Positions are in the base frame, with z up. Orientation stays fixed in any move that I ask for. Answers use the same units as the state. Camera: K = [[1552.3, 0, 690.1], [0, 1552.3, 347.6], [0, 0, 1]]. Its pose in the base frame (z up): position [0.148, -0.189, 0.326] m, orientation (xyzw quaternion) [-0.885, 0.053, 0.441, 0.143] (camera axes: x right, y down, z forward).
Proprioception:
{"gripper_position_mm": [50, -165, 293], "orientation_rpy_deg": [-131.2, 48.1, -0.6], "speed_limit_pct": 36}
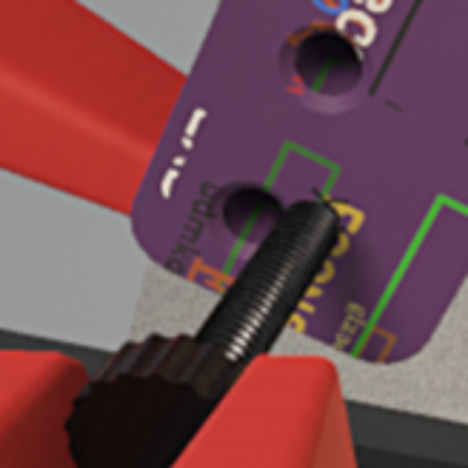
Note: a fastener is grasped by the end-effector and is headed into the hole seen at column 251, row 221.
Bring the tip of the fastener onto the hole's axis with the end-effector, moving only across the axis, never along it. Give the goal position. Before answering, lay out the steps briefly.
Now at [50, -165, 293]
Move by [-5, -1, 4]
x: 50 - 5 = 45
y: -165 - 1 = -166
z: 293 + 4 = 297
So: [45, -166, 297]
